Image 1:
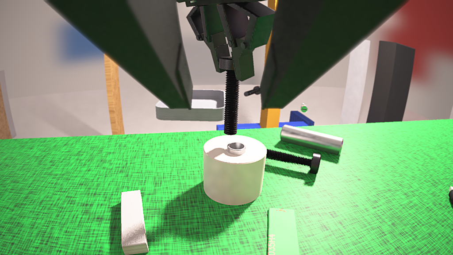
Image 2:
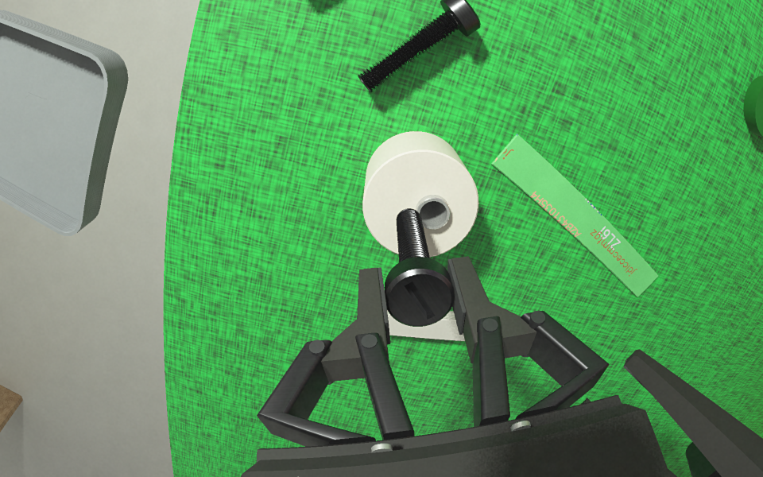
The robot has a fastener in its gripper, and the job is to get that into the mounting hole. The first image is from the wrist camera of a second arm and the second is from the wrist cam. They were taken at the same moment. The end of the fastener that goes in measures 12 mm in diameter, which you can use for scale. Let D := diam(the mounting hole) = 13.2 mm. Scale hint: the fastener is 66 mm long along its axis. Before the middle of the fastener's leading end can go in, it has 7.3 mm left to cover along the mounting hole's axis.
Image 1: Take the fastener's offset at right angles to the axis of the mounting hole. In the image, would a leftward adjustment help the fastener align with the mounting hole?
No
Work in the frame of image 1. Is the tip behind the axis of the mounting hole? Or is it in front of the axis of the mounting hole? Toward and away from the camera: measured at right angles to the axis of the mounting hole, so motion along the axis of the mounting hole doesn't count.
Behind
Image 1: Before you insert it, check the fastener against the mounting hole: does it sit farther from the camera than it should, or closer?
Farther
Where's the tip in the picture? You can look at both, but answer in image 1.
(230, 132)
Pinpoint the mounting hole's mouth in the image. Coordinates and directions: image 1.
(236, 145)
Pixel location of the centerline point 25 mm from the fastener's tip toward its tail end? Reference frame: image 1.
(231, 105)
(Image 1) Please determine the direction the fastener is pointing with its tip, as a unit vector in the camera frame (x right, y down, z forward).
[-0.04, 0.93, 0.37]
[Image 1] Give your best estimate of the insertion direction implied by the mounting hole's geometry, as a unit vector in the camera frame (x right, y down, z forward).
[-0.04, 0.93, 0.37]
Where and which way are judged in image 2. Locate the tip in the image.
(408, 219)
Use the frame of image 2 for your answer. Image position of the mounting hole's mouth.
(433, 214)
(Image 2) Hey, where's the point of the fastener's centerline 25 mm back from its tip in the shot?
(412, 244)
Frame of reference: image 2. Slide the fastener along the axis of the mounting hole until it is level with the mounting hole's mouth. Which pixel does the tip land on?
(407, 213)
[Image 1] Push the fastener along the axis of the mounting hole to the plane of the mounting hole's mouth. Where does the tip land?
(229, 140)
